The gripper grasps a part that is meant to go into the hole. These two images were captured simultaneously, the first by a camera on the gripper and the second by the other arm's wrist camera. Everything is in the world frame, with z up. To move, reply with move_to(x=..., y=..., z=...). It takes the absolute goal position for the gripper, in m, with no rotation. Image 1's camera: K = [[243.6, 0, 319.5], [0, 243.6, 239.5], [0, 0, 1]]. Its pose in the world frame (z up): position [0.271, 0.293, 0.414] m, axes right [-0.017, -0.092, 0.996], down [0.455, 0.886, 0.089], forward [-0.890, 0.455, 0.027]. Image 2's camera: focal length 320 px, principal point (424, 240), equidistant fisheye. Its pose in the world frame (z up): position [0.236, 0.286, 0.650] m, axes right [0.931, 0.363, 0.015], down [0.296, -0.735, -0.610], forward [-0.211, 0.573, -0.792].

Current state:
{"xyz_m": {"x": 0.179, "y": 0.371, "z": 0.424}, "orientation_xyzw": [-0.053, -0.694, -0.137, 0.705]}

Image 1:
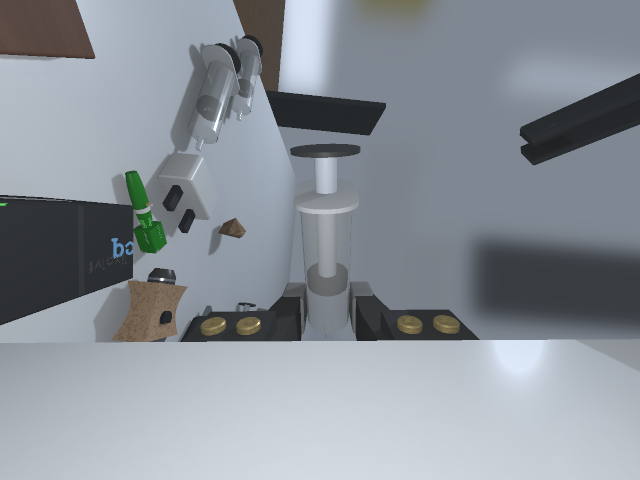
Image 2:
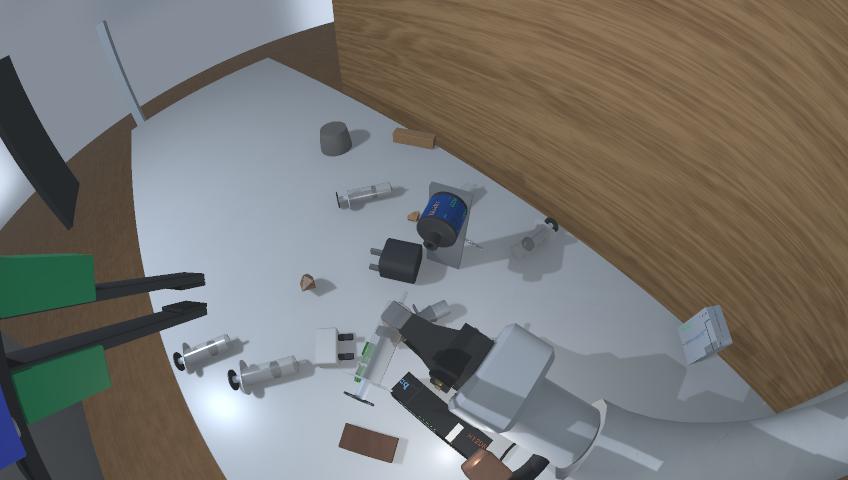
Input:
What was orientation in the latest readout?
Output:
[-0.053, -0.694, -0.137, 0.705]
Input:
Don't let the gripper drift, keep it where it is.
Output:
move_to(x=0.179, y=0.371, z=0.424)
